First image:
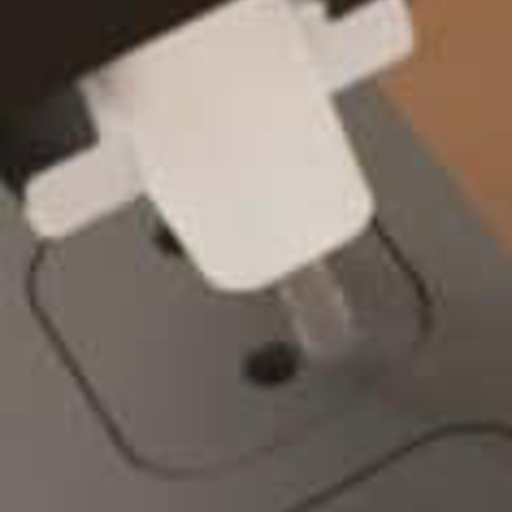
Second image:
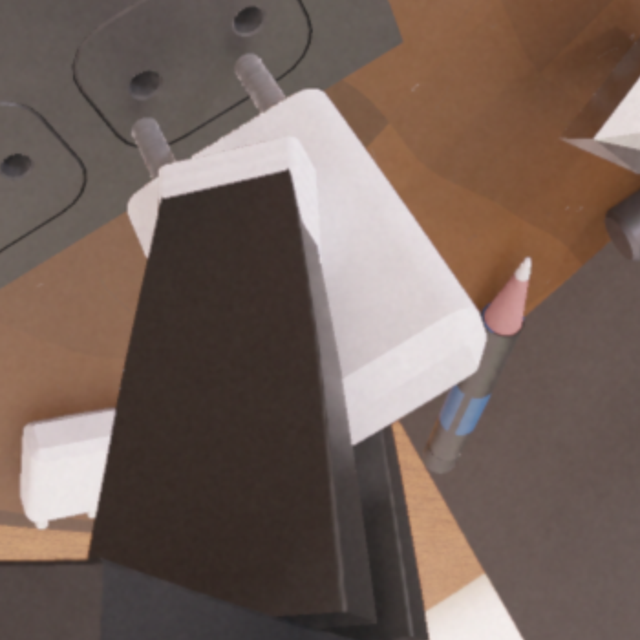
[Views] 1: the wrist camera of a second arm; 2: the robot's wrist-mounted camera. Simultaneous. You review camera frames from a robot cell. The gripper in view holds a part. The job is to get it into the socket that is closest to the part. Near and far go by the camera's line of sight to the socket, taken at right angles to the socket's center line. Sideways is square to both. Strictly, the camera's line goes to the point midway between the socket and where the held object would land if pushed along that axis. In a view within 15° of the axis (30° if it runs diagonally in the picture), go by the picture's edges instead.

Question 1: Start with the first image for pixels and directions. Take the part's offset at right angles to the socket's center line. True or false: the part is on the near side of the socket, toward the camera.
True
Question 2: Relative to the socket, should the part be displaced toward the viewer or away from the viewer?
Away from the viewer
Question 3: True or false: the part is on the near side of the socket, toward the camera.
True
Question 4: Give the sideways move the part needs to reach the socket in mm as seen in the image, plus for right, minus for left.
-5 mm
